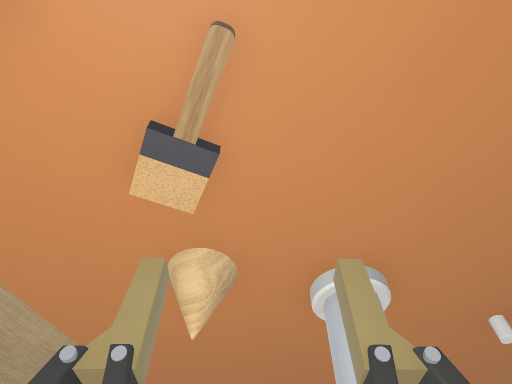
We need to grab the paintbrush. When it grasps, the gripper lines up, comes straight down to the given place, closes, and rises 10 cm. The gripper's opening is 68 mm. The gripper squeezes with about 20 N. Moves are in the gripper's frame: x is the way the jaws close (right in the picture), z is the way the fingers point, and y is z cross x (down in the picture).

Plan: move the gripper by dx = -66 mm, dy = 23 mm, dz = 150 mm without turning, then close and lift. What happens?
It's held firmly, and lifts cleanly.

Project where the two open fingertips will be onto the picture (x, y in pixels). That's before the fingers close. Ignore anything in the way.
[126, 137] and [212, 138]

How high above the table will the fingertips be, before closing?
8 mm

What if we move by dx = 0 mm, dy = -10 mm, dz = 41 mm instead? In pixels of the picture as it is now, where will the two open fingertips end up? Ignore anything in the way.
[182, 188] and [322, 189]

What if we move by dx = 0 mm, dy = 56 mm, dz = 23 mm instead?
[190, 301] and [312, 302]

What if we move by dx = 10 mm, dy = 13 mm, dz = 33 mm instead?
[204, 234] and [338, 235]
